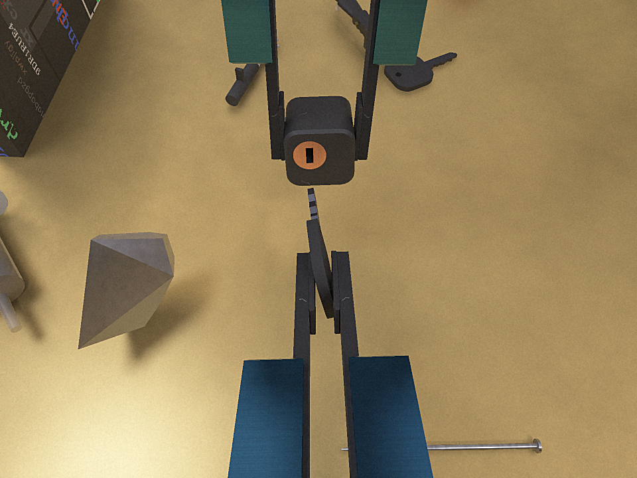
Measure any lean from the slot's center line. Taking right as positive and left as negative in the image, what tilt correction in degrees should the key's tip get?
5°
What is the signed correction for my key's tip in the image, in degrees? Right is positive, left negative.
5°
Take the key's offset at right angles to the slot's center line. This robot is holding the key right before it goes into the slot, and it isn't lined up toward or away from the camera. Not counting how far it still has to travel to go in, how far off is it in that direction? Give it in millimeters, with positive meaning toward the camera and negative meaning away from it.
-7 mm
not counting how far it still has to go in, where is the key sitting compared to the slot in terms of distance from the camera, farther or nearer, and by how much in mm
farther, 7 mm
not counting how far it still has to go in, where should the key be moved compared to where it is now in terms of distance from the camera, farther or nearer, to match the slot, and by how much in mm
nearer, 7 mm
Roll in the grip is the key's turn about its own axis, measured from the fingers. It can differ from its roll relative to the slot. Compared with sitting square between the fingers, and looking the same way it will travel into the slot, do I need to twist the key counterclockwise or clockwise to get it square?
clockwise
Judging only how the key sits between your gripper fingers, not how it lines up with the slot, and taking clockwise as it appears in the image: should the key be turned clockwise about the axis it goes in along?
Yes
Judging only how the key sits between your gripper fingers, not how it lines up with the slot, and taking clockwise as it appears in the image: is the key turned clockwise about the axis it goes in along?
No
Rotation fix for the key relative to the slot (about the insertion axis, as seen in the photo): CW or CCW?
CW
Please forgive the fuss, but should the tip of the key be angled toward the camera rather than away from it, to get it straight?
No
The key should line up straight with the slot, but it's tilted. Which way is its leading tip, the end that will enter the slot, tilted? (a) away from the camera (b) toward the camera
b
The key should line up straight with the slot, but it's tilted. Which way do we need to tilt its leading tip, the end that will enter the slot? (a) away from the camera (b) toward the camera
a
